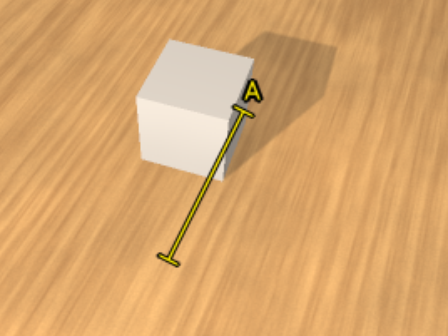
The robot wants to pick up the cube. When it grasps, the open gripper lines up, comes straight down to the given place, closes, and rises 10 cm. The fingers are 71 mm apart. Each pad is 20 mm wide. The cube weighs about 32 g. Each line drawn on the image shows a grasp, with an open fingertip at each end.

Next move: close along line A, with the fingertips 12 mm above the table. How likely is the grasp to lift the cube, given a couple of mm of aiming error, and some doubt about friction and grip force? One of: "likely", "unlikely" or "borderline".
unlikely
